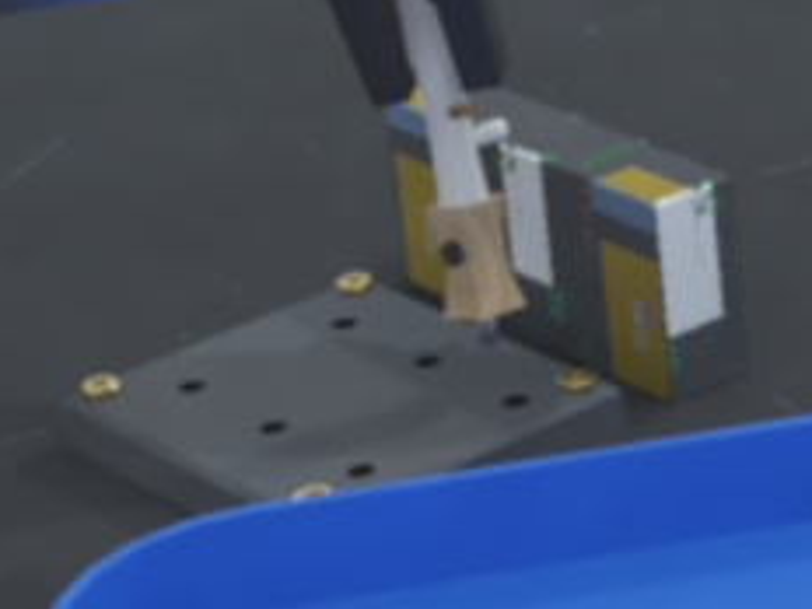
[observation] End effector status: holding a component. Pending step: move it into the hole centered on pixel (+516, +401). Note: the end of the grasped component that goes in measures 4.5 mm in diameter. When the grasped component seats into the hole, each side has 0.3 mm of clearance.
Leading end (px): [491, 343]
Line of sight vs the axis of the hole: 65.2 degrees
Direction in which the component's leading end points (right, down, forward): [0.19, 0.98, 0.01]
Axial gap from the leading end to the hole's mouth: 8 mm
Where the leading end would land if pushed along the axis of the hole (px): [496, 382]
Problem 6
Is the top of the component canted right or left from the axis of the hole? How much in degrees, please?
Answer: Left, 4.7 degrees
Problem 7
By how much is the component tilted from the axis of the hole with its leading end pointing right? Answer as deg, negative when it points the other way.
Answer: 4.7
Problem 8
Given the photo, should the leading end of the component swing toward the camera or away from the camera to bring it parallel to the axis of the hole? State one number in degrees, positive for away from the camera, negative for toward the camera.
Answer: 12.5
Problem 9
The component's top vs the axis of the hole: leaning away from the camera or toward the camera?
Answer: Away
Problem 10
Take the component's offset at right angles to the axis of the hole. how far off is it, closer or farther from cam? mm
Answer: farther, 9 mm
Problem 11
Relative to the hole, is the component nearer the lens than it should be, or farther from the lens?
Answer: Farther
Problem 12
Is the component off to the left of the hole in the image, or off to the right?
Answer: It's off to the left.
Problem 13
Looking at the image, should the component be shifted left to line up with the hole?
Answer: No
